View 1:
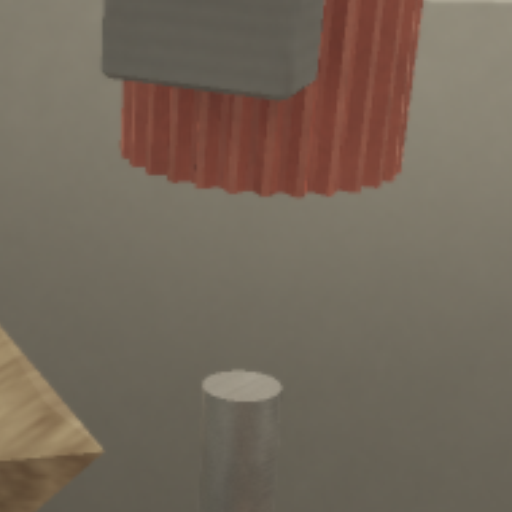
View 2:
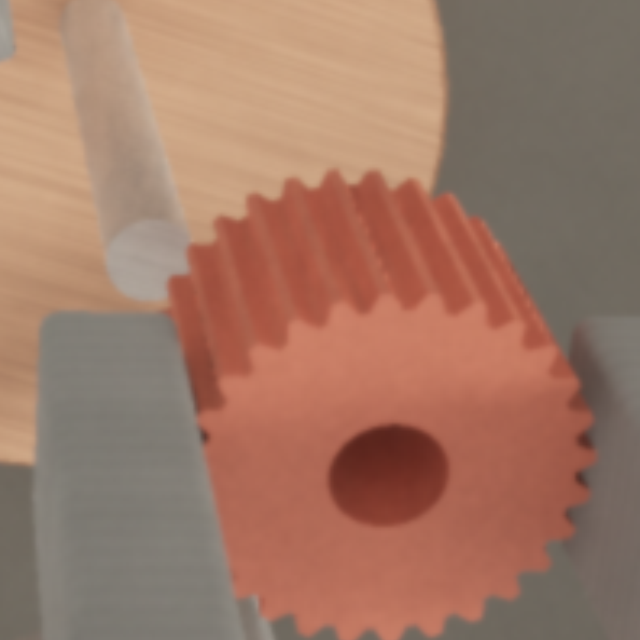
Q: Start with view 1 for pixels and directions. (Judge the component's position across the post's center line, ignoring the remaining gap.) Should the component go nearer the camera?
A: Yes
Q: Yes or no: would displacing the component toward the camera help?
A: Yes
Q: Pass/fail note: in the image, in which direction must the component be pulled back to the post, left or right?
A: Left
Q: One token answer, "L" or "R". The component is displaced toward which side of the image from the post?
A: R
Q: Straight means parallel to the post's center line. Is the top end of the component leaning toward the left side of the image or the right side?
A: Right side
